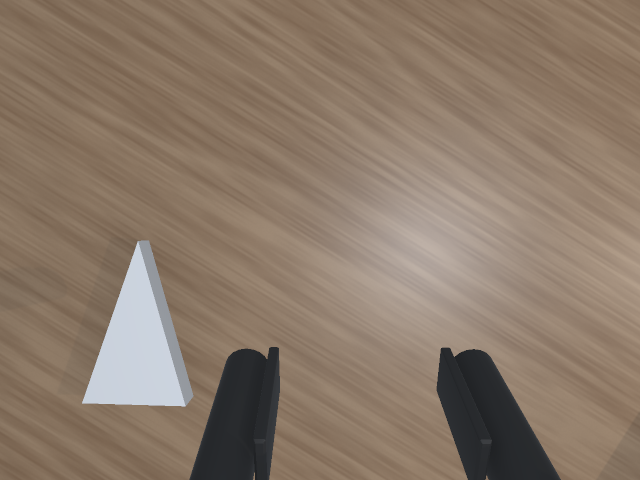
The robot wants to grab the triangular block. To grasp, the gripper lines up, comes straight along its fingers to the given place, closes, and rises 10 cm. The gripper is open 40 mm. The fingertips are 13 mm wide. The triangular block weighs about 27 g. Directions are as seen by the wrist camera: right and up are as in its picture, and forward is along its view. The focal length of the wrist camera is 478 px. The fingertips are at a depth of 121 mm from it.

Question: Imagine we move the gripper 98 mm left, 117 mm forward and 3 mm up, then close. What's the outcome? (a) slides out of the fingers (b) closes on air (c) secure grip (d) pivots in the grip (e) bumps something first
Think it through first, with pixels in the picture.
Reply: Open fingertips: (101, 299) and (181, 299)
Their height above the table: 9 mm
Way in: clear.
The fingers overlap it by 8 mm from their tips.
Width at the pads: 23 mm
Once gripped, the pads press on it about 20° from head-on.
Weight: about 27 g
Center of mass: (140, 346)
The pads can hold that.
Answer: c
